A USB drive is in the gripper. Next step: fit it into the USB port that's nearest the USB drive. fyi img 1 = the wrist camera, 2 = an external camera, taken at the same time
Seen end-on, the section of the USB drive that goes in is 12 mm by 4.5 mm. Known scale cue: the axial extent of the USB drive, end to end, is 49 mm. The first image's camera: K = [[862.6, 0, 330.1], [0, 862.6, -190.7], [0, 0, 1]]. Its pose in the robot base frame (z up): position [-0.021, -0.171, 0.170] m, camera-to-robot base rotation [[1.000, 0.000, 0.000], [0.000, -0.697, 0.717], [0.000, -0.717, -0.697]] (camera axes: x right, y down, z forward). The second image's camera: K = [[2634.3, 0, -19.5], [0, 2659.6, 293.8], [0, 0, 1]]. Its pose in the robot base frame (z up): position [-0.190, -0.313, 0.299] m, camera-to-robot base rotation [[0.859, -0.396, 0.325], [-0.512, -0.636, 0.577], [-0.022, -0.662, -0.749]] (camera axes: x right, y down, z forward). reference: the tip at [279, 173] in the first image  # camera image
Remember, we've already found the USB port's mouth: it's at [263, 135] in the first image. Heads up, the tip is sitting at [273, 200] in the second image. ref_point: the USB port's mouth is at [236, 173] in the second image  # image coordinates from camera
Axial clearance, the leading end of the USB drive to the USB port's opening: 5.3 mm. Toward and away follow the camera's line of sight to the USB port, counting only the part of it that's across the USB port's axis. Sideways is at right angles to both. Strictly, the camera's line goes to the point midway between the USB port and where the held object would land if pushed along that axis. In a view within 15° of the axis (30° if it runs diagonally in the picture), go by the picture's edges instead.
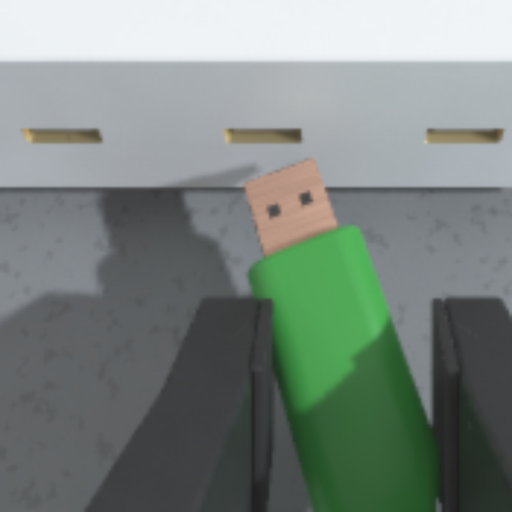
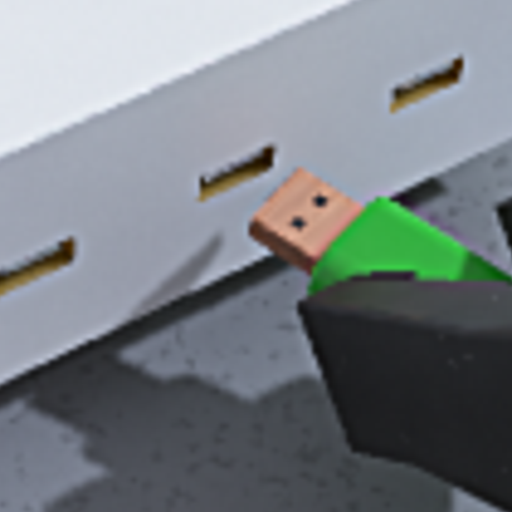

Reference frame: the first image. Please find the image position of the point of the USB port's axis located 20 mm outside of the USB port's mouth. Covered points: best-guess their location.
[255, 265]
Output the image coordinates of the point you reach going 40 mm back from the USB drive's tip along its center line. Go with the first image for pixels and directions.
[370, 461]
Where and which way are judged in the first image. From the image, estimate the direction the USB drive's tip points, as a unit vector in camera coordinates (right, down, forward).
[-0.35, -0.73, 0.59]
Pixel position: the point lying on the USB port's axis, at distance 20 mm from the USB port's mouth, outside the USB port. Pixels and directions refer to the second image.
[320, 263]
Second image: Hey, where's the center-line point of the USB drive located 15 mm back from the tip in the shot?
[361, 257]
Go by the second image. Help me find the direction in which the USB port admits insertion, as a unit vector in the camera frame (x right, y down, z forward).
[-0.51, -0.64, 0.58]
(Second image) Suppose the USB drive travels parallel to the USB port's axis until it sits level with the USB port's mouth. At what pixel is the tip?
[251, 177]
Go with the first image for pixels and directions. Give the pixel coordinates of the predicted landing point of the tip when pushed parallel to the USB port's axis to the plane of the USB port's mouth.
[280, 142]
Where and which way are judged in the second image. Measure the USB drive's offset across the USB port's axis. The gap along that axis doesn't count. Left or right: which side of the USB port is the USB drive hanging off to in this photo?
right
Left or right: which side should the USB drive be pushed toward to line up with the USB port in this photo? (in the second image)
left
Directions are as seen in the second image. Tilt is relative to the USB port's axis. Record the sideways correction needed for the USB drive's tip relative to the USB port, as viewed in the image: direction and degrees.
Right, 14°
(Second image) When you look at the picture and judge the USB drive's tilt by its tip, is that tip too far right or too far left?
The tip is too far left.
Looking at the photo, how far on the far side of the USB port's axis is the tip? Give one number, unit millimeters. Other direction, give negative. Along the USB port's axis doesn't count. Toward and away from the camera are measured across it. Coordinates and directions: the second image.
3.4
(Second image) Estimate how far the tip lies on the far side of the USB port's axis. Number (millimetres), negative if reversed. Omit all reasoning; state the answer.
3.4
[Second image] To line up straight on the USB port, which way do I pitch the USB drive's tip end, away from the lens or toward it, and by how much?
Away from the lens, 16°
